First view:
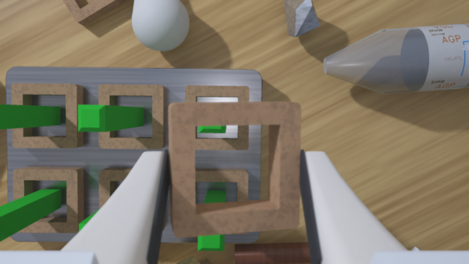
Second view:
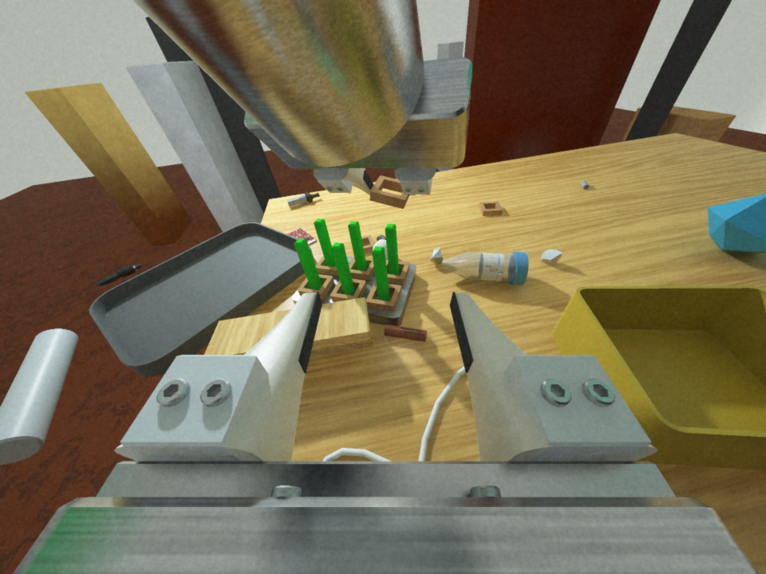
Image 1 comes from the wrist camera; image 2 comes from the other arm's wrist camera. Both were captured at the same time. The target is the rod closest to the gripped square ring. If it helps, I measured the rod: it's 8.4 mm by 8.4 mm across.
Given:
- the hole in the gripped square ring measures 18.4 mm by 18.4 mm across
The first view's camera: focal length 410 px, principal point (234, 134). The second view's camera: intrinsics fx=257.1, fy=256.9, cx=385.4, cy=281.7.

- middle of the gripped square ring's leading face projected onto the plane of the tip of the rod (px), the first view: (229, 149)
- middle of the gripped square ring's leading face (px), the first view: (230, 162)
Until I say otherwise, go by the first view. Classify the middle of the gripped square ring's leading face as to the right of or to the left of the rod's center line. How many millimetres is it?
right, 5.5 mm
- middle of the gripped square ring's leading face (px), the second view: (390, 196)
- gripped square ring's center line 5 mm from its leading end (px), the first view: (235, 166)
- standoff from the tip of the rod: 32.2 mm
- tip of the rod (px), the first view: (212, 119)
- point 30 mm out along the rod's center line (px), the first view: (206, 122)
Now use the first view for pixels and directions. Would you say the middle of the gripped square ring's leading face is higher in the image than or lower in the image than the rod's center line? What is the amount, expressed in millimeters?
lower, 9.3 mm
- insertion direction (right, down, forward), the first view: [-0.01, -0.05, 1.00]
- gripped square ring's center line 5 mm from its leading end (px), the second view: (391, 190)
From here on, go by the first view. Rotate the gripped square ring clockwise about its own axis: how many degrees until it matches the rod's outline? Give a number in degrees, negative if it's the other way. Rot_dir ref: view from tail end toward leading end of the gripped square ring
1
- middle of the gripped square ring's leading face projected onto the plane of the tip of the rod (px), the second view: (393, 231)
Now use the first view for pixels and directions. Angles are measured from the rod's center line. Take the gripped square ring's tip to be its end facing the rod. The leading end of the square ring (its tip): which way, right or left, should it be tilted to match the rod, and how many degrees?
Right, 13°
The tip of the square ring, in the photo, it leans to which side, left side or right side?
left
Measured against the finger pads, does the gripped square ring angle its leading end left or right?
left
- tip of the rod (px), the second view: (390, 225)
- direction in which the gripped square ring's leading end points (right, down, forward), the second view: [-0.11, 0.66, 0.75]
